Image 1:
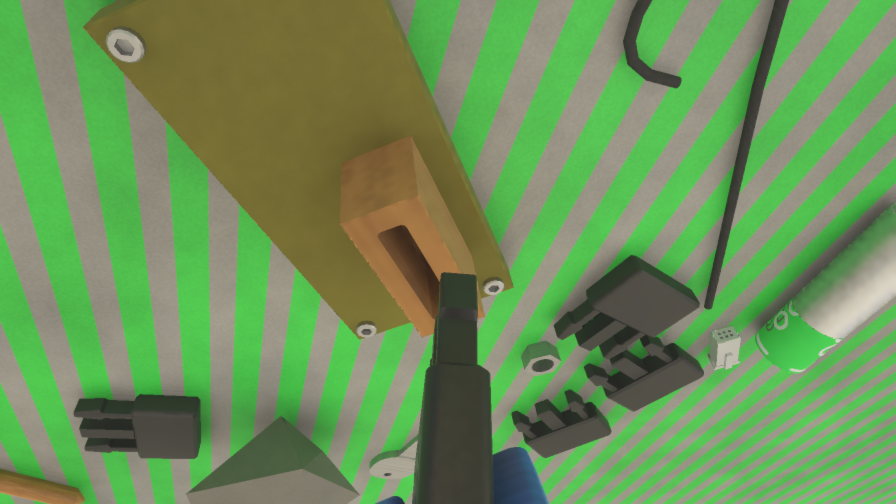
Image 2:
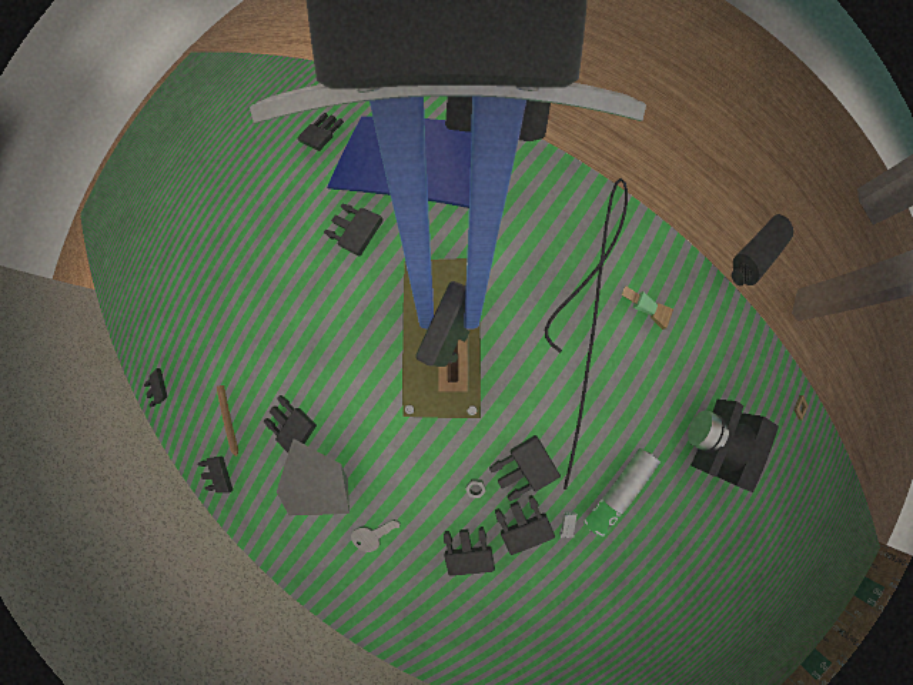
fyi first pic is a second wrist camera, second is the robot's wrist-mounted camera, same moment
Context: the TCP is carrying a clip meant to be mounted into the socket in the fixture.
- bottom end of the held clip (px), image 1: (450, 325)
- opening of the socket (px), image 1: (420, 276)
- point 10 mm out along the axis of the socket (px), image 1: (424, 309)
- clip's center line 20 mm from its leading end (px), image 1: (447, 427)
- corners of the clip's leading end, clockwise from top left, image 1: (441, 271), (477, 274), (458, 368), (429, 366)
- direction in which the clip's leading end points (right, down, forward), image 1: [0.03, -0.72, 0.70]
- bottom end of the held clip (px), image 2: (462, 334)
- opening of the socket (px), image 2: (452, 354)
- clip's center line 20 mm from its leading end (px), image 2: (453, 329)
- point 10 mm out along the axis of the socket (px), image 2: (450, 354)
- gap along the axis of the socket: 24.4 mm
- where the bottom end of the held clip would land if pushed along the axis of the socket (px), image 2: (465, 338)
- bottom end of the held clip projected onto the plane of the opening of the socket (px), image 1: (437, 237)

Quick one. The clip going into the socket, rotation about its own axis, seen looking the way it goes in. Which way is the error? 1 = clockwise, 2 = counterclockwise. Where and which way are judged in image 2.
1

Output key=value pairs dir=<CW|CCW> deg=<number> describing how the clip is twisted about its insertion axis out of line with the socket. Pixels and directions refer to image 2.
dir=CW deg=26

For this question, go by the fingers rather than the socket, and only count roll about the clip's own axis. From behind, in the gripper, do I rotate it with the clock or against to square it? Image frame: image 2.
against

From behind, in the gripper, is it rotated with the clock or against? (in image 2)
with

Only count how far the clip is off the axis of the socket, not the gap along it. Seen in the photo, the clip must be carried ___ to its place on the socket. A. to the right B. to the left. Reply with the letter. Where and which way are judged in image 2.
B

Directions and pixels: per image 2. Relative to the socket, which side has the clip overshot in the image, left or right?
Right

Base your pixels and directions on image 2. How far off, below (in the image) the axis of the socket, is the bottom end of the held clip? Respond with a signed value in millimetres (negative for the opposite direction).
-9.9

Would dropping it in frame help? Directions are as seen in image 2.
Yes

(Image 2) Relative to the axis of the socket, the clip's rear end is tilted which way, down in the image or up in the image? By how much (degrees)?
1 deg up

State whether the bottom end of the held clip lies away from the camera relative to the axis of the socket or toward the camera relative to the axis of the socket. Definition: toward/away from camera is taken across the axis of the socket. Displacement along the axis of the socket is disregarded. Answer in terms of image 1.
toward

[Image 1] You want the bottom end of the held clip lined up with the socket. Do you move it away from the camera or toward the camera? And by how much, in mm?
11.9 mm away
